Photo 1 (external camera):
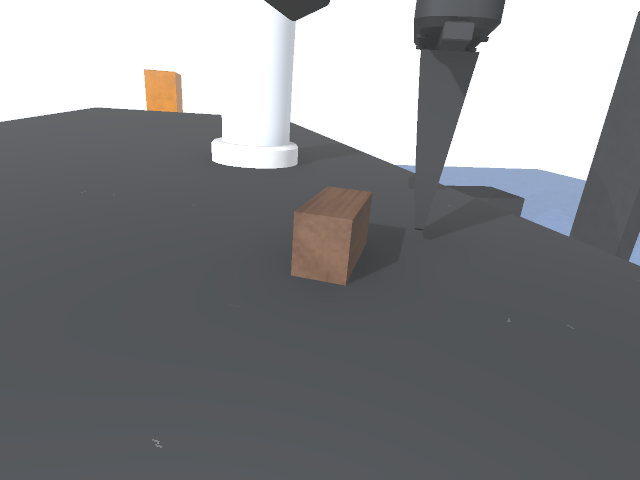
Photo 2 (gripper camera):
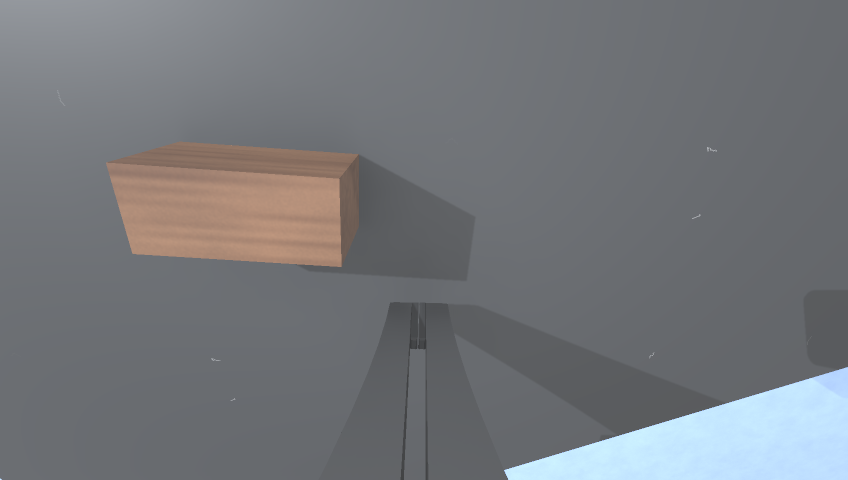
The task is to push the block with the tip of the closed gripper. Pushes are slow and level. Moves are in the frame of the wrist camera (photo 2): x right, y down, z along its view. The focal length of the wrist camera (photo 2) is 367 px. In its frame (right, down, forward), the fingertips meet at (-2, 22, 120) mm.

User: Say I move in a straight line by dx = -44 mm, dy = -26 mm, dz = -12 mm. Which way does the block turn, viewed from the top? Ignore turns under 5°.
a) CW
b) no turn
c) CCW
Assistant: b
